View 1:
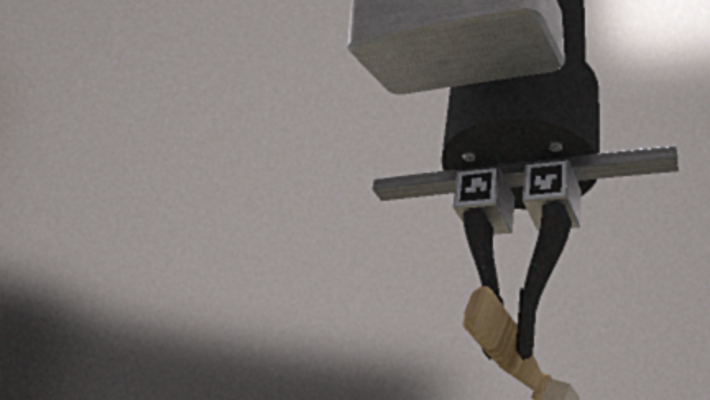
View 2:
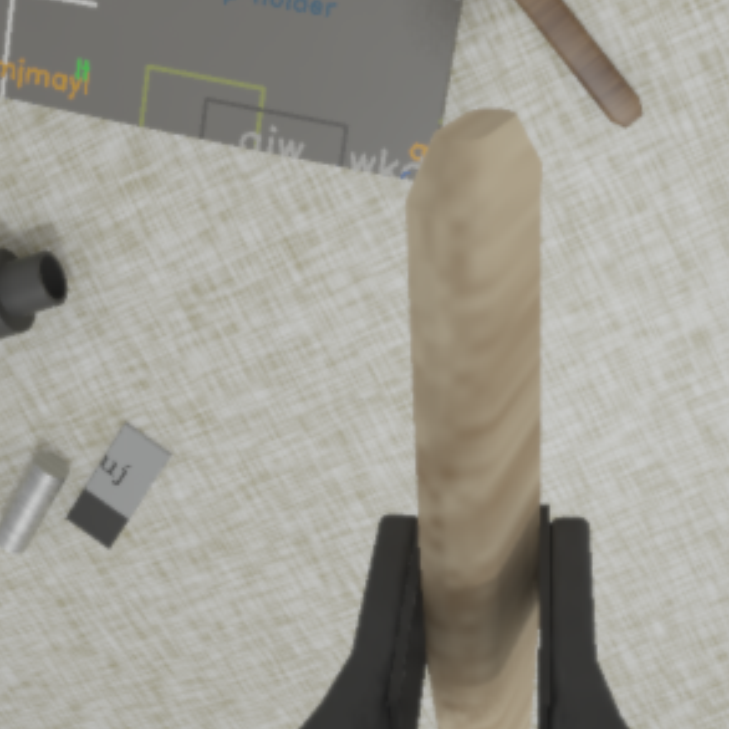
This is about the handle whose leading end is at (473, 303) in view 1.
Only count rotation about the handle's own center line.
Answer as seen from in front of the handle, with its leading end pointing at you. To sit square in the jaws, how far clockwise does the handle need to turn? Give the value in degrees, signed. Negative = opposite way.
-17
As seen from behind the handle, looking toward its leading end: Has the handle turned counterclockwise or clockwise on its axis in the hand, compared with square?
Counterclockwise
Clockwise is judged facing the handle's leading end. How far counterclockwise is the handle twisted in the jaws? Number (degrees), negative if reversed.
-17
